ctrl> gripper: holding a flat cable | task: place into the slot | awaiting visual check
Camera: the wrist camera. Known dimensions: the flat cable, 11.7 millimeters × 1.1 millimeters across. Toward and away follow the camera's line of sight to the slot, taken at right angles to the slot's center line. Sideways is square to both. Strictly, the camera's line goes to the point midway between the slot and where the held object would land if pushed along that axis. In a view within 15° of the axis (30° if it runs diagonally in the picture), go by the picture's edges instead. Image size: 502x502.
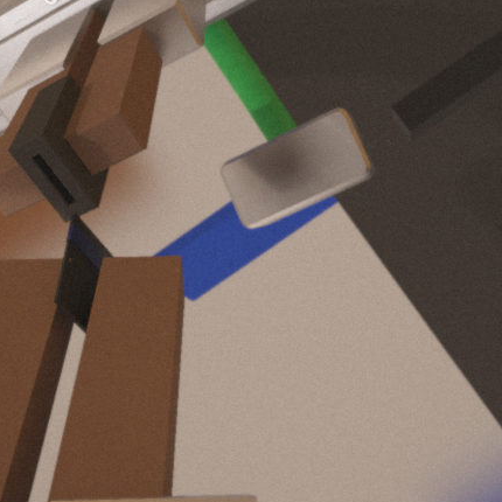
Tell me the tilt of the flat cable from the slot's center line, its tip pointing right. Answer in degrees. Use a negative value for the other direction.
-2
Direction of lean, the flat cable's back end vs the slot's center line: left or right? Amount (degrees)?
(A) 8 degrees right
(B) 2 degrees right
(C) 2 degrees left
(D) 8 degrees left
B
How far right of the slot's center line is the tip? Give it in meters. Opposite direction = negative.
0.0103
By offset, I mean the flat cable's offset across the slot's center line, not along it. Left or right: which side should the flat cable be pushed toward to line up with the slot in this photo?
left
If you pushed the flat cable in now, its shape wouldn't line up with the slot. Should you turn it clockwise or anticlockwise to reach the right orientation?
Turn it clockwise.
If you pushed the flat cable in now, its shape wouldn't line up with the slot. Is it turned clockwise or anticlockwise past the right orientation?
It's turned anticlockwise past it.
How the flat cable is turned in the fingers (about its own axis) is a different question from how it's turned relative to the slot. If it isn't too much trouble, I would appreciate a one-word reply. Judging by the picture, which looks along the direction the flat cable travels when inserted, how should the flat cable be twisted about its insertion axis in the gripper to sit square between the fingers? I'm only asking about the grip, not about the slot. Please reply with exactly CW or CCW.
CW
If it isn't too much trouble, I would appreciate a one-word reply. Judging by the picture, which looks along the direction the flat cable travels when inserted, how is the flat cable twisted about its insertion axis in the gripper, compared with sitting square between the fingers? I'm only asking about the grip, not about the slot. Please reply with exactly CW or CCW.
CCW
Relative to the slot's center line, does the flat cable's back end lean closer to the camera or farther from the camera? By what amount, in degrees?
7 degrees closer
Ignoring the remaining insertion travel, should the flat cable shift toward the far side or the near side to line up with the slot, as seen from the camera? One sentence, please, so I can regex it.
It should shift toward the near side.
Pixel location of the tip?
(93, 236)
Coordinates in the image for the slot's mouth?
(54, 180)
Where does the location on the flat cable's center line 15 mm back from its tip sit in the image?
(86, 277)
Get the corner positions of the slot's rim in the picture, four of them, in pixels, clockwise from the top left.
(31, 157), (38, 154), (76, 202), (69, 205)
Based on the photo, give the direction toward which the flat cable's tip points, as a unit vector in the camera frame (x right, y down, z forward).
[-0.10, -0.50, 0.86]
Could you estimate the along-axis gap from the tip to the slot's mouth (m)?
0.0085
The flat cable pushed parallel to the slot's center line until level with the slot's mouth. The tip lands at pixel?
(99, 213)
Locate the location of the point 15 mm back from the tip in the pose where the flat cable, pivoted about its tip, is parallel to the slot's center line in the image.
(80, 284)
